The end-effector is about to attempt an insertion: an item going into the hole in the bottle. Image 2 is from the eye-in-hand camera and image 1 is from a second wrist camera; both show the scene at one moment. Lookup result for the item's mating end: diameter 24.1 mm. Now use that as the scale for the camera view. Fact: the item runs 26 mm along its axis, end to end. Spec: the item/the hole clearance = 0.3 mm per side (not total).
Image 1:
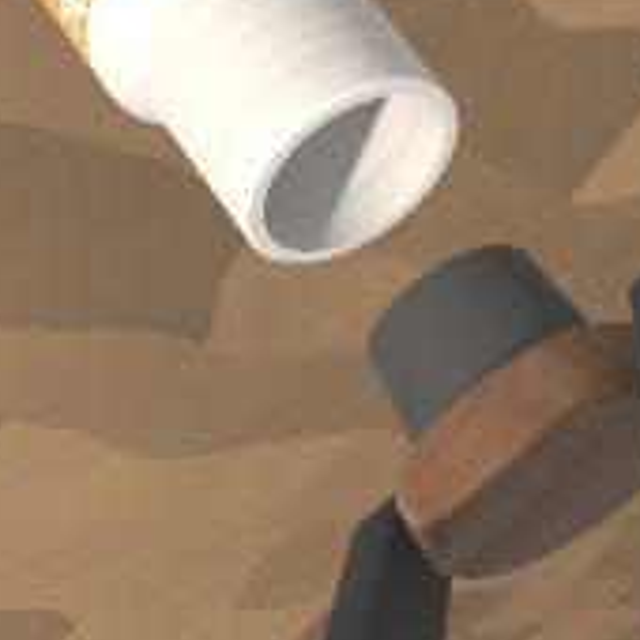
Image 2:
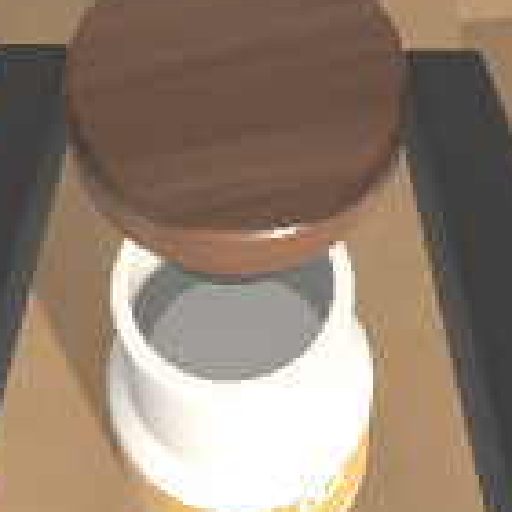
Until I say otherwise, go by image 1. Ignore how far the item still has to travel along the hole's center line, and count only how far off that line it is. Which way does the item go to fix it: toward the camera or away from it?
Toward the camera, 1.5 mm.
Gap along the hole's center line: 21.0 mm
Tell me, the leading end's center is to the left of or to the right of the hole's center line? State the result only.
Left
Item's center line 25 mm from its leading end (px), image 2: (237, 78)
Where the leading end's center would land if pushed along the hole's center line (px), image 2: (242, 273)
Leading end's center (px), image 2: (235, 192)
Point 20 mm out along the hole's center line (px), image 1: (449, 295)
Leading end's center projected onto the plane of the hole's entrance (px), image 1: (354, 185)
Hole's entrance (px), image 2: (231, 283)
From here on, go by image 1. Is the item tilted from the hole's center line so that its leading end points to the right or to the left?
Right
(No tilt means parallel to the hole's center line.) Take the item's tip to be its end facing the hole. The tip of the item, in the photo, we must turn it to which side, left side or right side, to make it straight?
left
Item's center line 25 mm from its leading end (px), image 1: (570, 483)
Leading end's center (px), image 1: (452, 311)
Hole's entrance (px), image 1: (356, 175)
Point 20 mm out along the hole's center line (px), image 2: (224, 207)
